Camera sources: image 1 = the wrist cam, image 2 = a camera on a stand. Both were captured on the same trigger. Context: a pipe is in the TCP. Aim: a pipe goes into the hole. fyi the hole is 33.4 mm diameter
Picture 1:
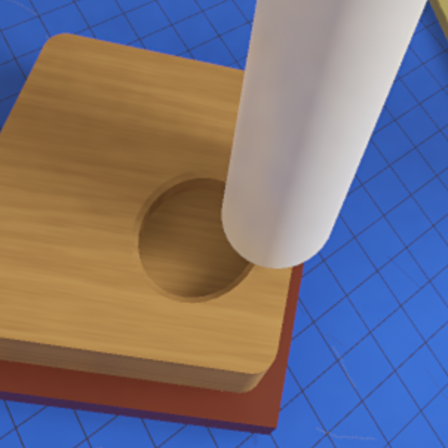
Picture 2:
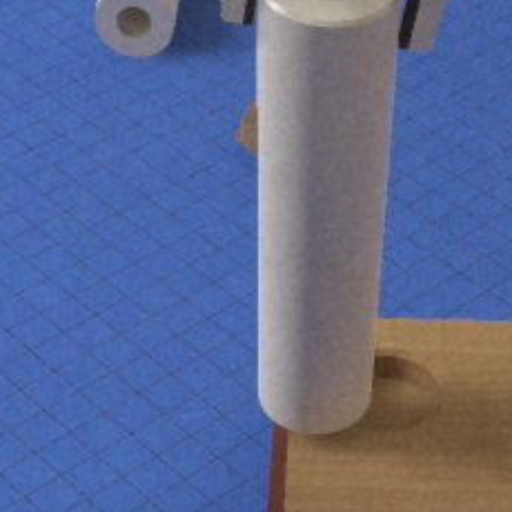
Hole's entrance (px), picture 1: [199, 232]
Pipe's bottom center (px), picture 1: [279, 210]
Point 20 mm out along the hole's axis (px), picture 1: [204, 208]
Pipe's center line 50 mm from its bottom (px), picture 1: [304, 121]
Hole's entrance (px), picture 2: [385, 388]
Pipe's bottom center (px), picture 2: [314, 391]
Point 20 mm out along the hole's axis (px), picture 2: [386, 337]
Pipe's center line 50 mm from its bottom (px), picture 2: [319, 266]
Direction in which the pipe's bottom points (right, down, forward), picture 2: [-0.06, 0.63, 0.78]
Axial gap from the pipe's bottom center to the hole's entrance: 5.8 mm
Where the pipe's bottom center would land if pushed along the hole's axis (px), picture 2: [314, 406]
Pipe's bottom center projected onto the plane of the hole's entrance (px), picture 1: [276, 216]
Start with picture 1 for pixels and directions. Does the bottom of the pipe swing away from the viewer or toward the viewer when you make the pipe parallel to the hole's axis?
Away
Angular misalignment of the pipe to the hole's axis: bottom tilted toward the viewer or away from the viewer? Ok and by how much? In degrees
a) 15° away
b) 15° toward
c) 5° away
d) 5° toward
d
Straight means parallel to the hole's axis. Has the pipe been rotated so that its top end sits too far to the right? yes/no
no
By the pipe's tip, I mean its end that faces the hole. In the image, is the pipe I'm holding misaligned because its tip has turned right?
Yes
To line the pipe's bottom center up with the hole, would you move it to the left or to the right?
Left
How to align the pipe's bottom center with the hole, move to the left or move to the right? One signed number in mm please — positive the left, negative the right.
20.0
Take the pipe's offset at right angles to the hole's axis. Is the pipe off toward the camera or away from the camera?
away from the camera
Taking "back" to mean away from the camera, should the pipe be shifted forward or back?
forward
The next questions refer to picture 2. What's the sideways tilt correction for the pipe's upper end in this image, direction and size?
Left, 2°
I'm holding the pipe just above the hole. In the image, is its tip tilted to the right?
No
